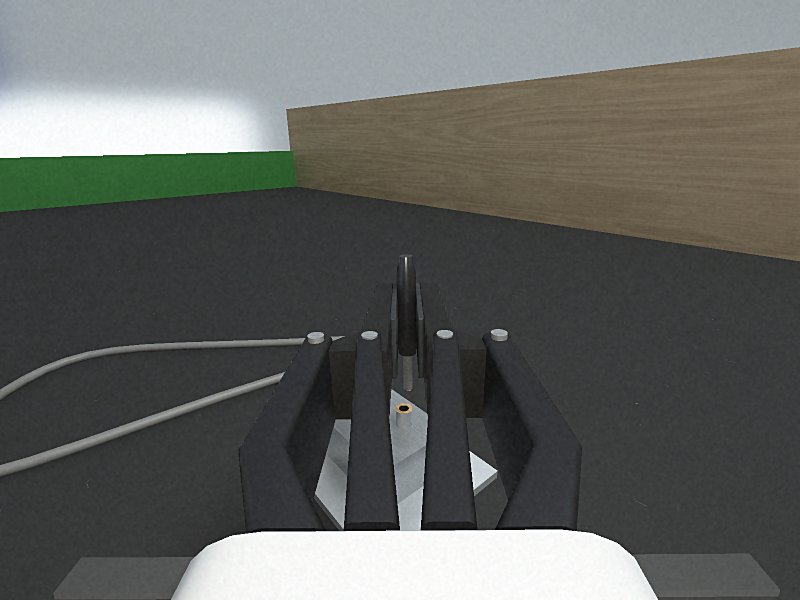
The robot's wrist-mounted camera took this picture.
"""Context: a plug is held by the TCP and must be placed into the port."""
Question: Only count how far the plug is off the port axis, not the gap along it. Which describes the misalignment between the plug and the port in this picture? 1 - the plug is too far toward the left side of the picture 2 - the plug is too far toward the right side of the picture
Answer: 2
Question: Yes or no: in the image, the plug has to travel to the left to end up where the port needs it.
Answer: Yes
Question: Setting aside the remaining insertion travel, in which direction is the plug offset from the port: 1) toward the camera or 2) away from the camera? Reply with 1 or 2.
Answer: 1
